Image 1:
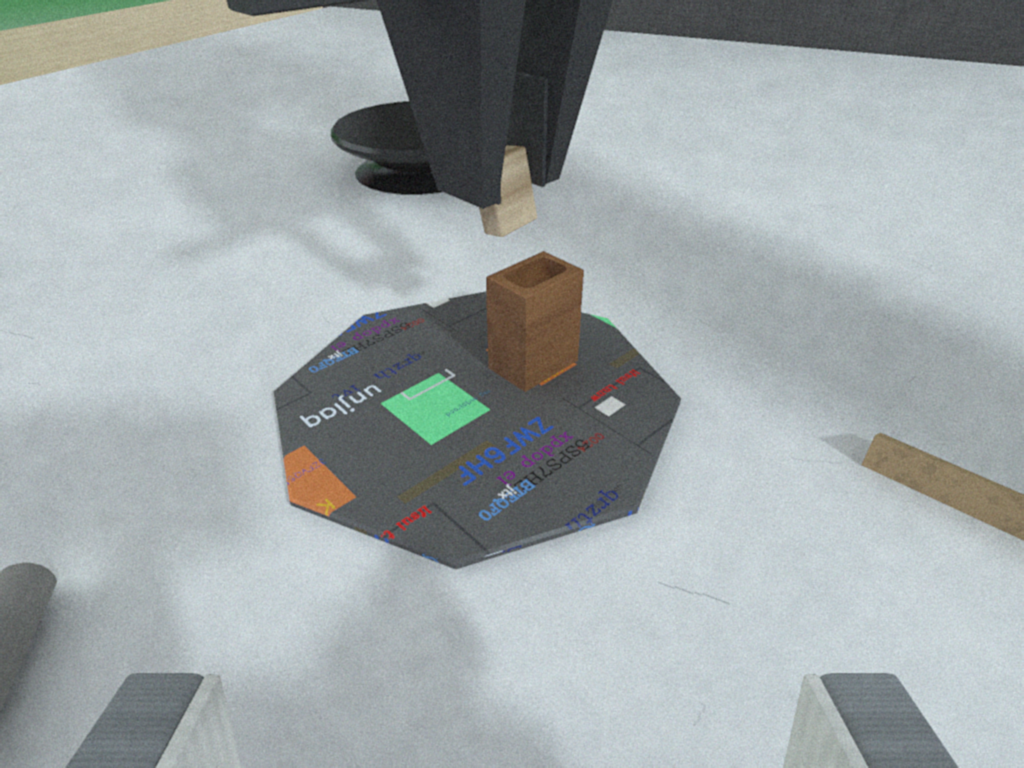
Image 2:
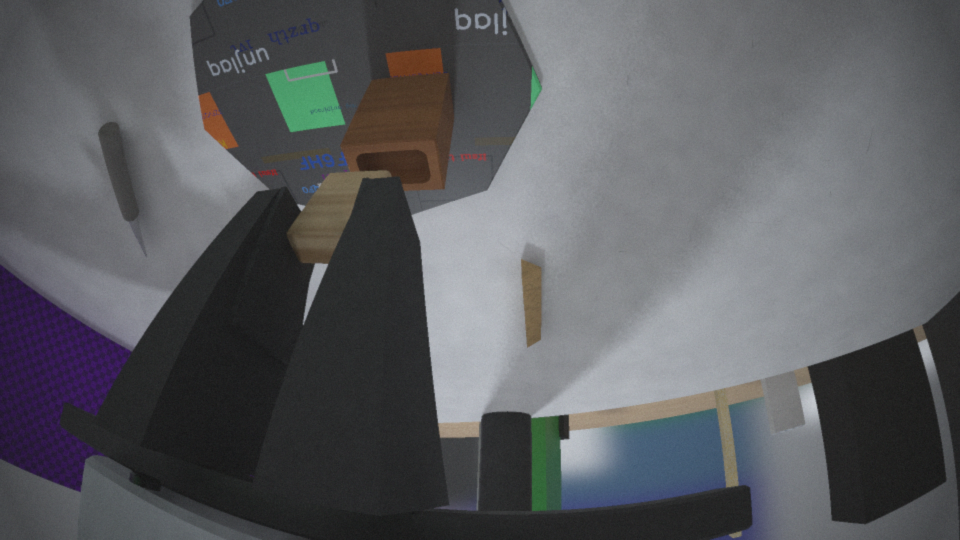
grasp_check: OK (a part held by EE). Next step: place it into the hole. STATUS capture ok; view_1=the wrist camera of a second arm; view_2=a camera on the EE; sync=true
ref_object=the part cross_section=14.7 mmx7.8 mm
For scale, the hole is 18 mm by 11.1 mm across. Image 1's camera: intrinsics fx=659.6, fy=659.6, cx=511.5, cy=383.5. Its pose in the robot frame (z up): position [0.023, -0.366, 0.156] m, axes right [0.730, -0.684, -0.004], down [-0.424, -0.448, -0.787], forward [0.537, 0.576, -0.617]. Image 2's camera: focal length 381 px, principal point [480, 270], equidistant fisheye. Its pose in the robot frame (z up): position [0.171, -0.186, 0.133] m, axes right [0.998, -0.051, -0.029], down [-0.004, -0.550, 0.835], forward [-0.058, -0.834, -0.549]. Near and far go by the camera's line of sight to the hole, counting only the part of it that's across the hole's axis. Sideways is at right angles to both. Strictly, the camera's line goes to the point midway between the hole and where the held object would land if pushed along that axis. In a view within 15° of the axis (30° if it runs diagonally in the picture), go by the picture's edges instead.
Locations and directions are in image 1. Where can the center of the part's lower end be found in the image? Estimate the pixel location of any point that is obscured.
[511, 226]

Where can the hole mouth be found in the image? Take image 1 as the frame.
[535, 272]

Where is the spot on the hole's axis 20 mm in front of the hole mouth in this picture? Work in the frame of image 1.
[536, 206]

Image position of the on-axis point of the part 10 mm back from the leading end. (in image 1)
[504, 191]

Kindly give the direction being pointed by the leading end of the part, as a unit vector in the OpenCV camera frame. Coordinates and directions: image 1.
[0.19, 0.82, 0.54]

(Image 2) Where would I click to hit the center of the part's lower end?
[362, 186]

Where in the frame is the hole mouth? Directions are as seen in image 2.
[393, 168]

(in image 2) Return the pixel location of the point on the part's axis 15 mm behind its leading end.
[335, 231]

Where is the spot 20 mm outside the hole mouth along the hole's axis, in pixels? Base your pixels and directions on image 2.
[377, 231]

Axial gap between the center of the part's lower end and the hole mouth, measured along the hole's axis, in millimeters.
13 mm

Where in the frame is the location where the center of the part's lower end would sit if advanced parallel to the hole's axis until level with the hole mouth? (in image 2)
[375, 148]

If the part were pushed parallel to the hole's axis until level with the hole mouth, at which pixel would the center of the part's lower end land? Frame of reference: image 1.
[511, 267]

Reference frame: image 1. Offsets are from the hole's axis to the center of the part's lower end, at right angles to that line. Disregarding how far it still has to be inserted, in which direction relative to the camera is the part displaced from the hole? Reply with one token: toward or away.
away

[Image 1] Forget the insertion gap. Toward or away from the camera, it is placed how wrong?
Too far away from the camera

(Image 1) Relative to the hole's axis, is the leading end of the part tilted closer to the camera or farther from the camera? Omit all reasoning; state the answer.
Closer

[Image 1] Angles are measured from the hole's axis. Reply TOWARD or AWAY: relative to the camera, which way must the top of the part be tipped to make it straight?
TOWARD

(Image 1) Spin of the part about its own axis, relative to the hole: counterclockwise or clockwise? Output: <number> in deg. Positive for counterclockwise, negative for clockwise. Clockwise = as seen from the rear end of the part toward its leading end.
1

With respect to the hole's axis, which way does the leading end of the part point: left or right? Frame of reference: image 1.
Right

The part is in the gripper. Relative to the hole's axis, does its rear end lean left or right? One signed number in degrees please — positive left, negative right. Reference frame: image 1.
11
